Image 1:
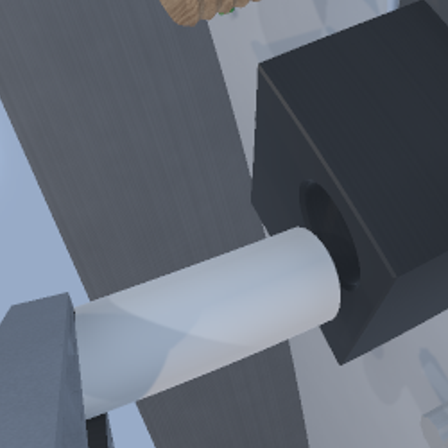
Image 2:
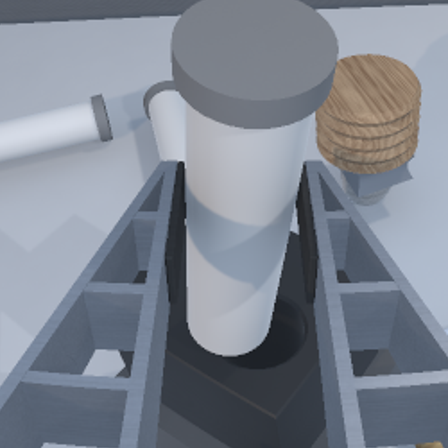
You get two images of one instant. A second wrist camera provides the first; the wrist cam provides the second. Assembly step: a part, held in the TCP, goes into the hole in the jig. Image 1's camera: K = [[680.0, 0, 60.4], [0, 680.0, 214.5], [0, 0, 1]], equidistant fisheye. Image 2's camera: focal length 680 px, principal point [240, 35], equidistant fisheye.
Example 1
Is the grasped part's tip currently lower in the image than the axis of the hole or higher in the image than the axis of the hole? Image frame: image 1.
lower
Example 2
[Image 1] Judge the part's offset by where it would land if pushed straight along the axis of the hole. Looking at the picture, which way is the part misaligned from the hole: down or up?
Down
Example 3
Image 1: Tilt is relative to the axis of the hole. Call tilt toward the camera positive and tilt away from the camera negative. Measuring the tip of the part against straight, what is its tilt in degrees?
-12°
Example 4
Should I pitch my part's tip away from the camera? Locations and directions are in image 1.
No.
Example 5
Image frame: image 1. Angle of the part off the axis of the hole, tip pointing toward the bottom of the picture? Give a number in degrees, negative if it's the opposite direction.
3
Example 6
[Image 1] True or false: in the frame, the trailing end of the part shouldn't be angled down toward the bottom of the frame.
False
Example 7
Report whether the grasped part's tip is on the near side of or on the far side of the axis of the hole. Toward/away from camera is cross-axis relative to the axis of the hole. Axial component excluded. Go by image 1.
far side
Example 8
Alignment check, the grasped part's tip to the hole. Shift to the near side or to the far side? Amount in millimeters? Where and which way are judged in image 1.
near side, 5.9 mm
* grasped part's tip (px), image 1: [314, 273]
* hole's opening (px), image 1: [328, 235]
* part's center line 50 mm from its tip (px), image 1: [149, 338]
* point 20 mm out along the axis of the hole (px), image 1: [263, 265]
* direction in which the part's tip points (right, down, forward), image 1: [0.94, -0.30, 0.17]
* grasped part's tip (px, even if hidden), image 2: [228, 320]
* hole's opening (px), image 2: [259, 329]
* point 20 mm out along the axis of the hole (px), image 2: [254, 295]
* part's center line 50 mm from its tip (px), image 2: [236, 241]
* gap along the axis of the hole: 6.3 mm
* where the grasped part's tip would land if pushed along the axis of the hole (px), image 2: [230, 330]
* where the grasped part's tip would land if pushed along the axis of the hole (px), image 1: [333, 263]
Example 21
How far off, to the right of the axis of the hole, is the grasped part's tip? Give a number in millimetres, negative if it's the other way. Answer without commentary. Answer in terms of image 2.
-9.4
